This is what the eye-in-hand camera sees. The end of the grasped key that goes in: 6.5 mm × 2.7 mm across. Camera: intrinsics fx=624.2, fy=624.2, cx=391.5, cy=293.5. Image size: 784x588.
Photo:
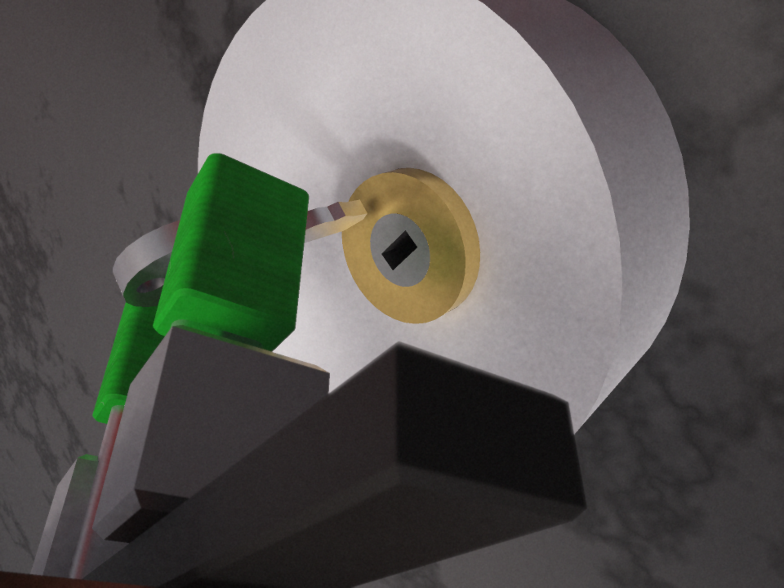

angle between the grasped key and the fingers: 56 degrees
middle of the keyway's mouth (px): [399, 250]
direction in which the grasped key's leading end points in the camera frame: [0.80, -0.31, 0.52]

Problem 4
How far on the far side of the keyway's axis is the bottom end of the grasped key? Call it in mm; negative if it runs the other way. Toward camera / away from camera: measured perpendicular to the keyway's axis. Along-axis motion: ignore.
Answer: 3.0

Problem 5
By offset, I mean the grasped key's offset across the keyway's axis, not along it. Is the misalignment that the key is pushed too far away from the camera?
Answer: Yes
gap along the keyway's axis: 1.9 mm
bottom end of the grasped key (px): [361, 209]
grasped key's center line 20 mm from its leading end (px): [251, 242]

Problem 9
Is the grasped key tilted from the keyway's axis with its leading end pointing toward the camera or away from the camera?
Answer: toward

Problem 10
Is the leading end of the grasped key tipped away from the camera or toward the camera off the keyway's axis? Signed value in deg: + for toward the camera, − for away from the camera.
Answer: 15
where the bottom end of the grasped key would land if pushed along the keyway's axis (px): [369, 207]
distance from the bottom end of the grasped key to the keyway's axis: 9.0 mm
